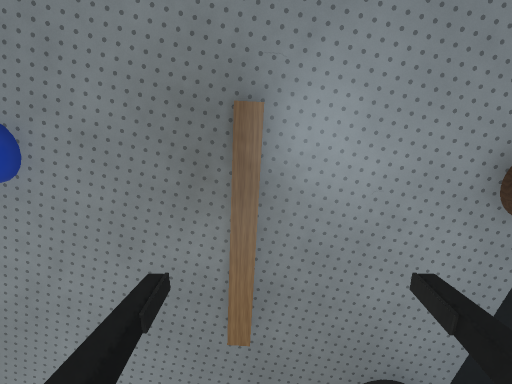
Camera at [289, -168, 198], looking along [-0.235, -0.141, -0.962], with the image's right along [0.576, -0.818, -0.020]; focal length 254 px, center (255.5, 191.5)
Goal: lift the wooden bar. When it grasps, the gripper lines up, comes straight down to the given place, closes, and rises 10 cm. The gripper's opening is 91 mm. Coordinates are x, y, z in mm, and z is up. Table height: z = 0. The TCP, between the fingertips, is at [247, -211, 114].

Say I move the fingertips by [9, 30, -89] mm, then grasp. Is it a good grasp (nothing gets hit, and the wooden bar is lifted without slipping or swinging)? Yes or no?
No

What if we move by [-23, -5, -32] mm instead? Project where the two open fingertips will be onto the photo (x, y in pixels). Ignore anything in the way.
[177, 278] and [351, 278]

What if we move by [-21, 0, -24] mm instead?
[166, 280] and [351, 280]

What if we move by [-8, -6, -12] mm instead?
[183, 283] and [392, 283]

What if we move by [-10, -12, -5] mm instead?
[186, 304] and [407, 304]

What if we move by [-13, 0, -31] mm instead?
[178, 261] and [357, 261]
